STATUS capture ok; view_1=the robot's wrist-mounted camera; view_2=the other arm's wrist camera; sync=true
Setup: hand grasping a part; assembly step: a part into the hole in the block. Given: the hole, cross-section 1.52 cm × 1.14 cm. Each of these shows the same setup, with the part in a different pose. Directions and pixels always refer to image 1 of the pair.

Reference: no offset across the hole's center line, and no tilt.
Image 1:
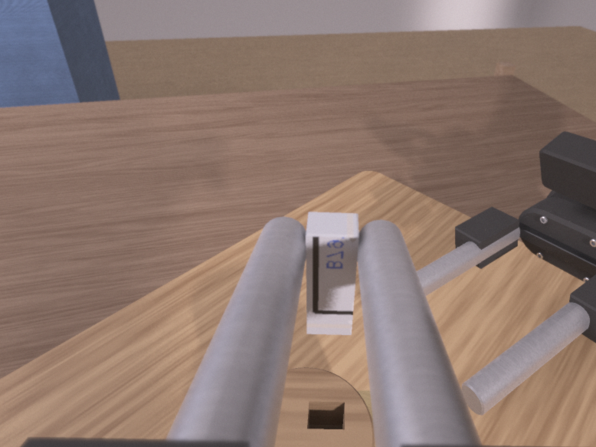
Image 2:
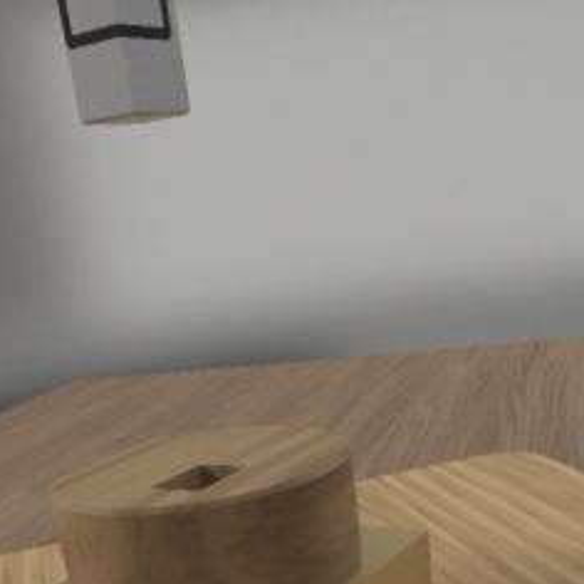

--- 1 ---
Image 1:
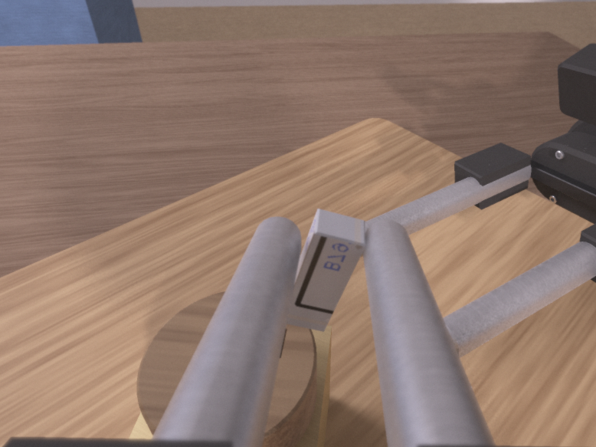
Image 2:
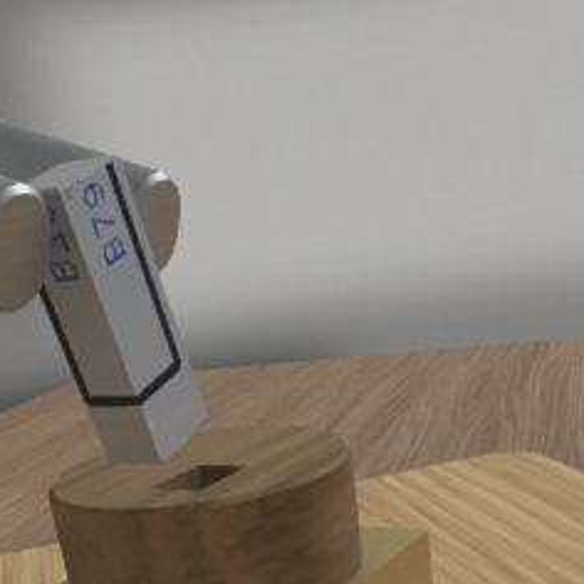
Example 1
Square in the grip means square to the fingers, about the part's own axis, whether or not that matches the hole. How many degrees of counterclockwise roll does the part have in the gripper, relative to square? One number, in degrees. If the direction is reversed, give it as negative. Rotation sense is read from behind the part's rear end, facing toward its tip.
-2
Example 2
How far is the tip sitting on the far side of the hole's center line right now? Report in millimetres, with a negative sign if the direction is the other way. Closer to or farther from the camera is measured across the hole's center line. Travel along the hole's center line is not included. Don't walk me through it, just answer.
0.9
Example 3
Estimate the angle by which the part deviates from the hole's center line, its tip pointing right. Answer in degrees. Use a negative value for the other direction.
-15
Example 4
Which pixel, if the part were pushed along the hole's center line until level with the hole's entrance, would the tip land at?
(304, 332)
